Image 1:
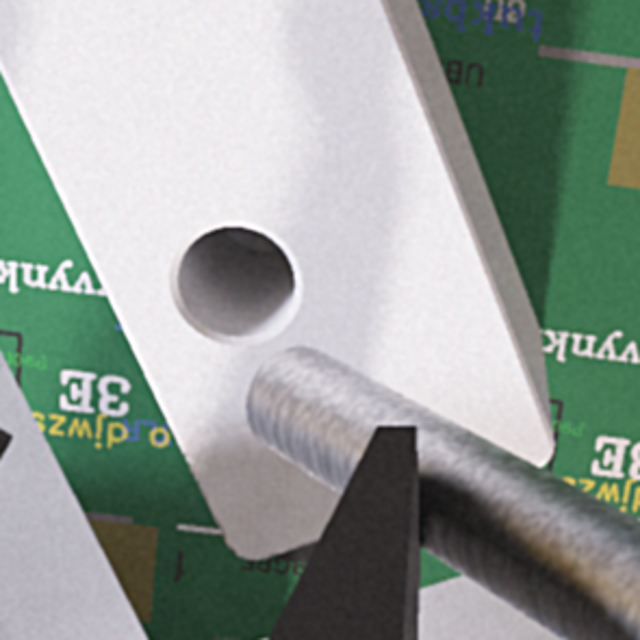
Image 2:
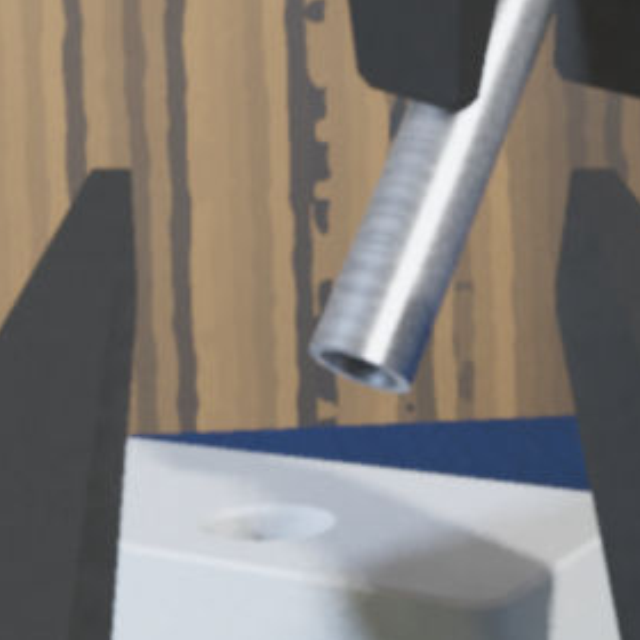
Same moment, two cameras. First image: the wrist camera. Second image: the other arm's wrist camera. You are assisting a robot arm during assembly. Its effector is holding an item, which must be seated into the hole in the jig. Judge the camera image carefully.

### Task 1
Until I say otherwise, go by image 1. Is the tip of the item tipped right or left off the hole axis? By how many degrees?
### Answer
left, 30°
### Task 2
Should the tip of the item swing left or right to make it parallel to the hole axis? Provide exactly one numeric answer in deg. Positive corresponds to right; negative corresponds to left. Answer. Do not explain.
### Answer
30
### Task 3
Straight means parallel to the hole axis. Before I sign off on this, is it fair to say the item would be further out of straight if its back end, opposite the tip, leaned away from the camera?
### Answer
No
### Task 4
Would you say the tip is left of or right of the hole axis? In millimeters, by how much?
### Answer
right, 8 mm
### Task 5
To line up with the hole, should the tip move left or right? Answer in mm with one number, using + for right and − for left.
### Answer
-8
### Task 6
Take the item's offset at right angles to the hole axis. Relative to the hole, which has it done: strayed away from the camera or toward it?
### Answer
away
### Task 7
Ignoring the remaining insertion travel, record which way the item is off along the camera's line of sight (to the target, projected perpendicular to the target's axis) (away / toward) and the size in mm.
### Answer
Away, 3 mm
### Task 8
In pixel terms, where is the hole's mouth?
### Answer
(235, 284)
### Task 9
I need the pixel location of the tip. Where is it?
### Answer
(295, 398)
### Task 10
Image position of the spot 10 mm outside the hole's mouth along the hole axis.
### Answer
(220, 325)
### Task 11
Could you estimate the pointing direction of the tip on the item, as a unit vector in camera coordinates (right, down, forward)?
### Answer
[-0.56, -0.26, 0.79]
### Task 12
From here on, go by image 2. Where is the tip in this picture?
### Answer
(359, 369)
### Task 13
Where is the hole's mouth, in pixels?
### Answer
(265, 521)
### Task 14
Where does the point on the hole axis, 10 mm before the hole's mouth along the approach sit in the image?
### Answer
(261, 402)
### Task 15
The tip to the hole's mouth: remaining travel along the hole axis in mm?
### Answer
13 mm
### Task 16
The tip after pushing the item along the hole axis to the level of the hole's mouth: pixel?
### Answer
(364, 521)
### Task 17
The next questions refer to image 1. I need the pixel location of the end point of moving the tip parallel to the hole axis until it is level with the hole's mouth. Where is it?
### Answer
(307, 342)
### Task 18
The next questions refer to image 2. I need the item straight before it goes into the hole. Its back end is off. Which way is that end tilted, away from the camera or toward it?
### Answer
Away from the camera.
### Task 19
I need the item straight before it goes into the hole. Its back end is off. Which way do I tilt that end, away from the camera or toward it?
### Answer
Toward the camera.
